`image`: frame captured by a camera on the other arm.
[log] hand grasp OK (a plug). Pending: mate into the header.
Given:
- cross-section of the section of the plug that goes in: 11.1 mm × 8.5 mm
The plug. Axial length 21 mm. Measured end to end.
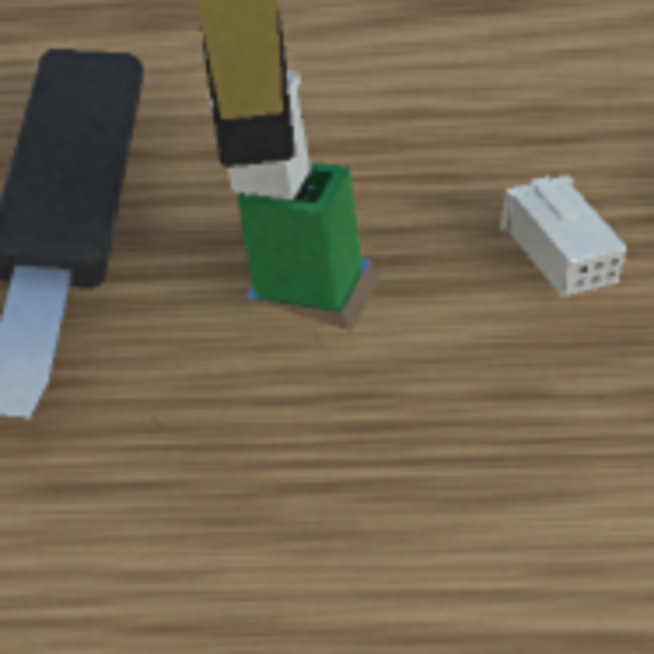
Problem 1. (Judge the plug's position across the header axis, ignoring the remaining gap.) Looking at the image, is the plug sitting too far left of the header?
Yes
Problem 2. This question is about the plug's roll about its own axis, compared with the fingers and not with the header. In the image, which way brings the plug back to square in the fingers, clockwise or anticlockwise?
anticlockwise
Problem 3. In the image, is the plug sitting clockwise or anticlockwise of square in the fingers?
clockwise
